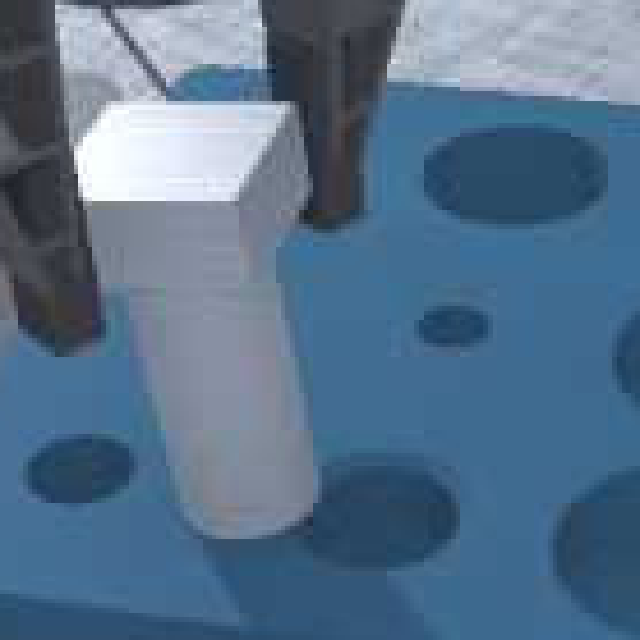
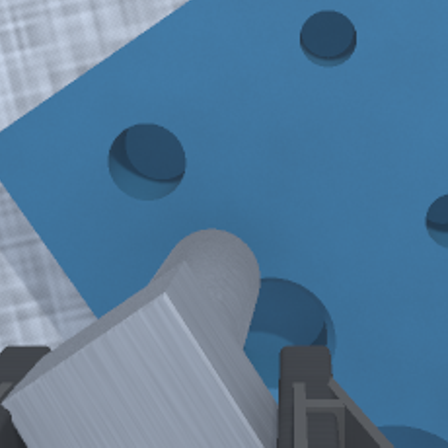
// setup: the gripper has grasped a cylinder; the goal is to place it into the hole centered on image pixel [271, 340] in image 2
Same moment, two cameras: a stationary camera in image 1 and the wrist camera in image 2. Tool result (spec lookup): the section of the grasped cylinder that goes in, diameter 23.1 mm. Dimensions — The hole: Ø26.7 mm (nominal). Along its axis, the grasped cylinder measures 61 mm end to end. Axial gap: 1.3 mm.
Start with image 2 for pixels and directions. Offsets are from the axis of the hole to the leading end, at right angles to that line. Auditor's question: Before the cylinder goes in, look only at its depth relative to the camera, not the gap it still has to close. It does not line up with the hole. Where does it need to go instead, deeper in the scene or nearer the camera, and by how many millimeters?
Deeper in the scene, 12 mm

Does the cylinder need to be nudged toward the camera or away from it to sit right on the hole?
Away from it

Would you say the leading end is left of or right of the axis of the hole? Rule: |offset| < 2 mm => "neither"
left

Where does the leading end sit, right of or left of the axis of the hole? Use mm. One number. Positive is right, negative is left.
-17

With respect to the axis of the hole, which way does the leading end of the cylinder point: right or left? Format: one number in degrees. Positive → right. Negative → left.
3

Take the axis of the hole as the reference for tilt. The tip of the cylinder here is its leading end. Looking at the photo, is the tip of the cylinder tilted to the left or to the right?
To the right.

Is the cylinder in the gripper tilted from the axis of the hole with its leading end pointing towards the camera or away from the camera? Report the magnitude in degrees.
away, 6 degrees

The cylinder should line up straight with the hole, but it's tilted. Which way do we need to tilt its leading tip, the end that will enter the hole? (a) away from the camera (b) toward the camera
b

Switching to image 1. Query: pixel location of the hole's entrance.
[378, 508]

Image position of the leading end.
[251, 496]

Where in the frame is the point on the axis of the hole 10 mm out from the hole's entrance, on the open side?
[374, 460]

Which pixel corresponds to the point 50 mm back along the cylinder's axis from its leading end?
[185, 220]

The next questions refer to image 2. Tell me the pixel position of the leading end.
[212, 278]

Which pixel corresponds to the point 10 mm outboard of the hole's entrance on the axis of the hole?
[268, 366]

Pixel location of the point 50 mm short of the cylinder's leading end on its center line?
[156, 396]

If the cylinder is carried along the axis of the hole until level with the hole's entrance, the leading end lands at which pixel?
[212, 275]

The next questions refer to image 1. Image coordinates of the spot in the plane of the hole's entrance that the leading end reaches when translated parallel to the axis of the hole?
[252, 503]
